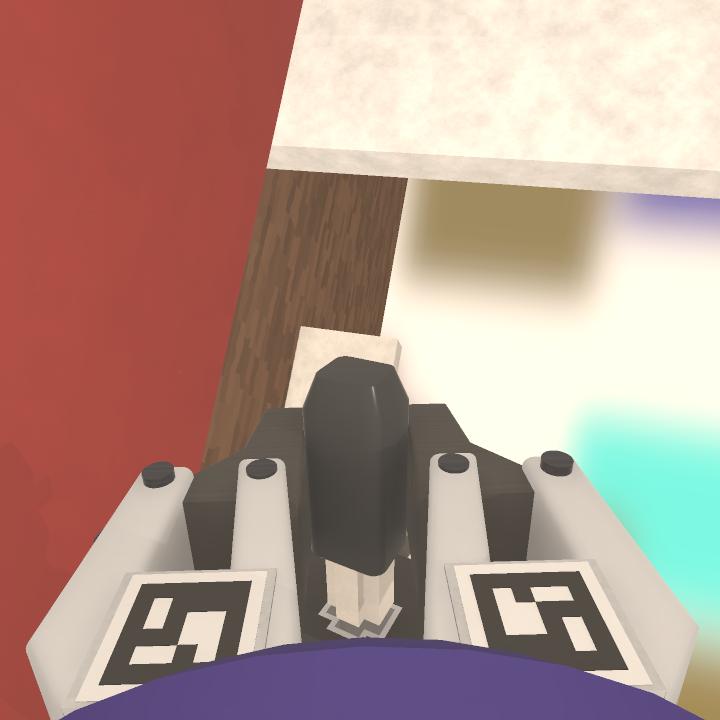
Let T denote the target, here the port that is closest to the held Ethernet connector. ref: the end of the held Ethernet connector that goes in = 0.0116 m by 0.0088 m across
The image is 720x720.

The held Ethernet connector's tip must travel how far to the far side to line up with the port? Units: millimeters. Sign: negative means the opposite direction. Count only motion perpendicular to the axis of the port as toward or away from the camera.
0.0
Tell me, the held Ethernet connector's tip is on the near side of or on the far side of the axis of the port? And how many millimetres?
0.0 mm
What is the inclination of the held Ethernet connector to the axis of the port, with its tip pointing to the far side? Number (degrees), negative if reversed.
0.0
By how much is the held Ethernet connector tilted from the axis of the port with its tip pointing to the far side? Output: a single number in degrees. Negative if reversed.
0.0
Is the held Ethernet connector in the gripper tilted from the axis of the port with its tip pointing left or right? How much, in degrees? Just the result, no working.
0.2° left
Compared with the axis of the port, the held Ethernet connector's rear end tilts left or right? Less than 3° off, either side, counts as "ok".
ok
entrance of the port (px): x=360, y=611
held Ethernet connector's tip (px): x=360, y=603
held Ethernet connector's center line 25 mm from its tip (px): x=358, y=502
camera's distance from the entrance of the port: 12.7 cm
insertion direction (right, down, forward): [0.02, 0.91, 0.40]
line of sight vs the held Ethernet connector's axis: 43.4°
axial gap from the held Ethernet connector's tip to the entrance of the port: 2.0 mm
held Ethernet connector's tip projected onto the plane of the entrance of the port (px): x=361, y=611
